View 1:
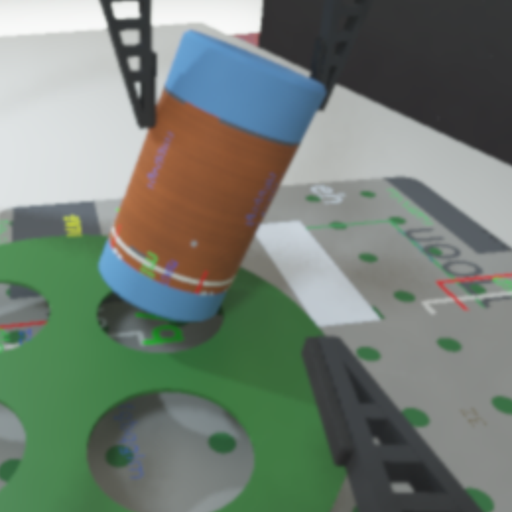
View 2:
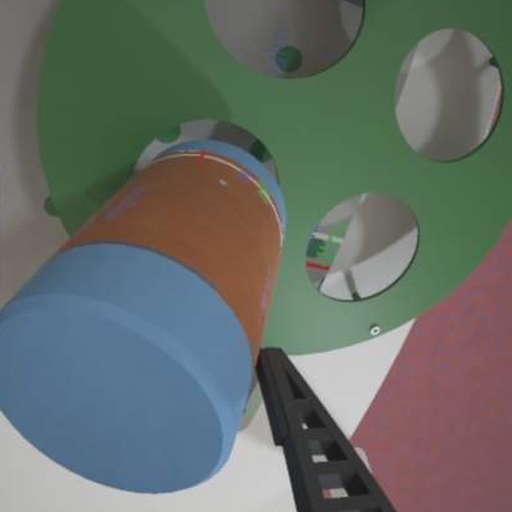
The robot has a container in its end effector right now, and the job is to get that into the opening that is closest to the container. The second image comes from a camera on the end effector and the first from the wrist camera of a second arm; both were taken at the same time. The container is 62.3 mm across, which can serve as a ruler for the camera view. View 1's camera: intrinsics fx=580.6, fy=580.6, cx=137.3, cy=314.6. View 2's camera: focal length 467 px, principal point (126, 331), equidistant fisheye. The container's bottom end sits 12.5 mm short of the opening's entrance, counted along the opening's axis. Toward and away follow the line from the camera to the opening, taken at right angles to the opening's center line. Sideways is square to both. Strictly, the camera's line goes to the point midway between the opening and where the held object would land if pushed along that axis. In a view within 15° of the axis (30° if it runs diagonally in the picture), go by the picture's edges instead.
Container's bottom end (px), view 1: (158, 287)
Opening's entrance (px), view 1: (160, 311)
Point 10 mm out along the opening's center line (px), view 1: (160, 295)
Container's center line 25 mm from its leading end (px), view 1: (177, 243)
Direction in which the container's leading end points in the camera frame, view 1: [-0.34, 0.81, 0.48]
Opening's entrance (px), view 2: (206, 191)
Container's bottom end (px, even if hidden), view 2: (209, 212)
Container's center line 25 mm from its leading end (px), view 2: (193, 240)
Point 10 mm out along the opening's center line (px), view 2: (209, 201)
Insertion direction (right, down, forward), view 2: [0.00, -0.66, 0.75]
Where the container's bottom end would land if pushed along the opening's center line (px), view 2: (204, 199)
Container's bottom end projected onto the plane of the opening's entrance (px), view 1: (157, 307)
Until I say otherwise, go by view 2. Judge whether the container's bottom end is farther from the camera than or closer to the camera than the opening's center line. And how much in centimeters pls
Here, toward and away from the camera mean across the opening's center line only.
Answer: 0.3 cm farther
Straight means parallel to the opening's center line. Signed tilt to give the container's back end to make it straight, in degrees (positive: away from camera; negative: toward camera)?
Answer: +9°
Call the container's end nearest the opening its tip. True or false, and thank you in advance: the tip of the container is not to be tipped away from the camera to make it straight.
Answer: True
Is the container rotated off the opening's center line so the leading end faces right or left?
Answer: Right
